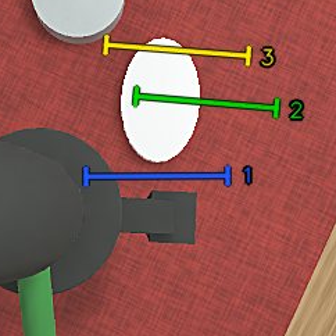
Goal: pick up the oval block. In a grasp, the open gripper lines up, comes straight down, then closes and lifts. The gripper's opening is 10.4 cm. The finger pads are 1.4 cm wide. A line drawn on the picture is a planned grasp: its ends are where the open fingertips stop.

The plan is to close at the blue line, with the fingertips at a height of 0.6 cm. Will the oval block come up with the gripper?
No.
